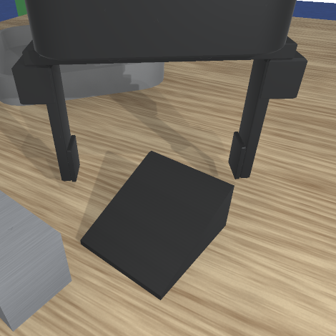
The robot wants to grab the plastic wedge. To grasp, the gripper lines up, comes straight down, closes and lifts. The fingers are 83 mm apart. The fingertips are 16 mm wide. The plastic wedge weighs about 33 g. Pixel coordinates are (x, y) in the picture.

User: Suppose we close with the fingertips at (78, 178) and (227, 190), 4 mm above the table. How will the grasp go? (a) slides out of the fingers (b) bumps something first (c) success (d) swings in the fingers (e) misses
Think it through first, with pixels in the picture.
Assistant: Way in: clear.
The fingers overlap it by 21 mm from their tips.
They meet a corner or a slope.
That's too steep for friction to hold.
Answer: a
